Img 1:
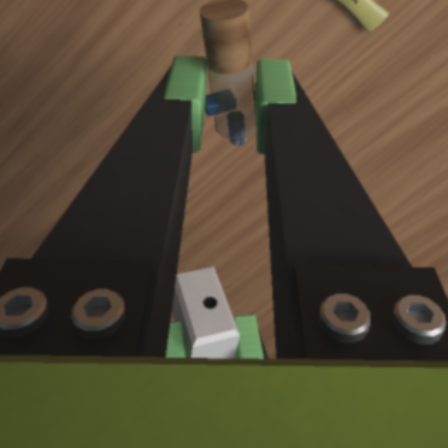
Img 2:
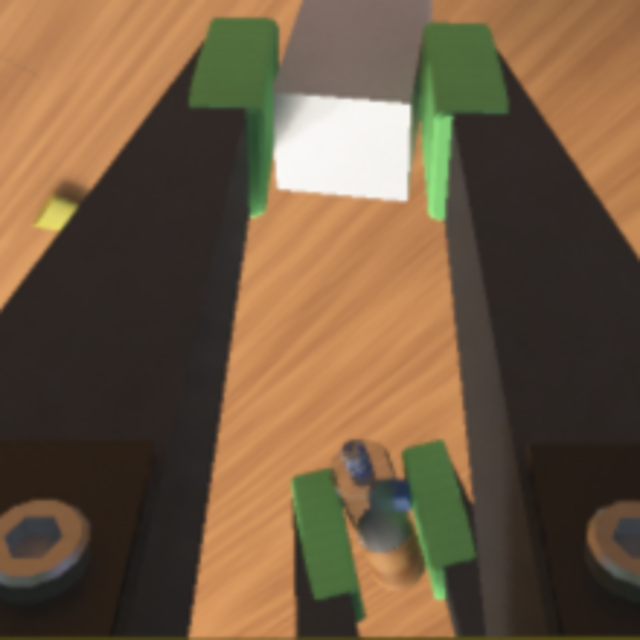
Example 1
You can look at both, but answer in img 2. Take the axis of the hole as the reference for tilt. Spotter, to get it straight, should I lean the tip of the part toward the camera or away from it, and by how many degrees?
Toward the camera, 2.3°
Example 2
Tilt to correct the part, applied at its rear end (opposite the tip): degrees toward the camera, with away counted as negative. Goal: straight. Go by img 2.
-2.3°
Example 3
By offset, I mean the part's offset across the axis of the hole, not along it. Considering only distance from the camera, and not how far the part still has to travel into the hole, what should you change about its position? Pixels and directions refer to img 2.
Move it farther from the camera
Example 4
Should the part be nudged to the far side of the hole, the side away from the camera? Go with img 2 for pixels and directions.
Yes
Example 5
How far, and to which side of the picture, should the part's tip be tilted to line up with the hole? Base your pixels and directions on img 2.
13.0° to the right
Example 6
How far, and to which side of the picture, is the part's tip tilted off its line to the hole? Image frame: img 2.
13.0° to the left
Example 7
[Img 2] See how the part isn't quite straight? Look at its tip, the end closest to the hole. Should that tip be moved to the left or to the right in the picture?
Right
